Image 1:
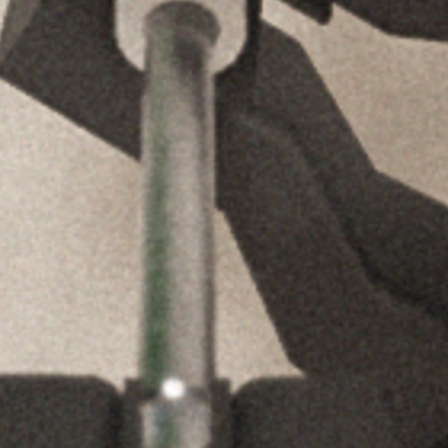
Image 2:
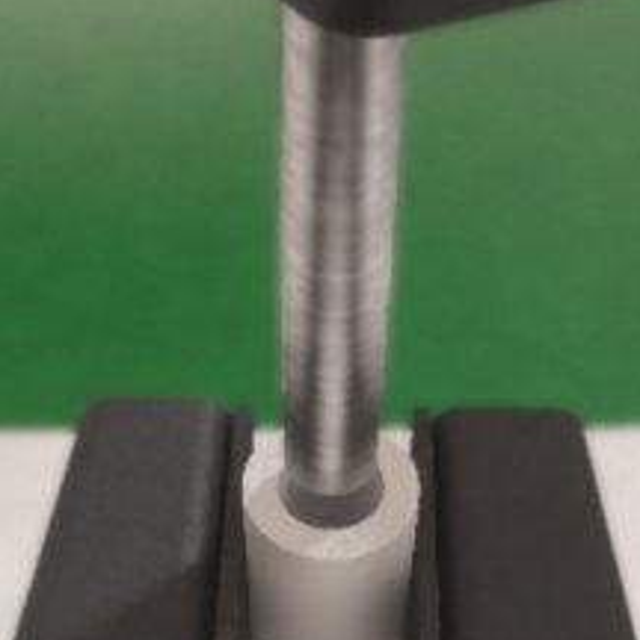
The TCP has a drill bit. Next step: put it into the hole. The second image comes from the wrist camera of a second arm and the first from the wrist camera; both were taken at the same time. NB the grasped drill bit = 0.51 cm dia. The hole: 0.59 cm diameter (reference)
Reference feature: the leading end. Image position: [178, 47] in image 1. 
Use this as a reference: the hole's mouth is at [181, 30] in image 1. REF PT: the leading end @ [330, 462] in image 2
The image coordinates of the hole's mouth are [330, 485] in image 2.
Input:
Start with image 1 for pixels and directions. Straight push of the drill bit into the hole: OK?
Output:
Yes. It's lined up and straight, so slide it straight in.
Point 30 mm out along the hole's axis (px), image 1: [178, 344]
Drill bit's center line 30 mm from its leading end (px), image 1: [176, 368]
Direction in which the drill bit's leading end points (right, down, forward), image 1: [-0.01, -0.80, 0.60]
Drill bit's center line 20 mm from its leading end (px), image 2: [338, 182]
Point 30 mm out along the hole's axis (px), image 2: [342, 24]
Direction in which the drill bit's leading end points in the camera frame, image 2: [-0.02, 0.61, 0.80]
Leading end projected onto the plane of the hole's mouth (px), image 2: [329, 483]
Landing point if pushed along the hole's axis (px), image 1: [178, 30]
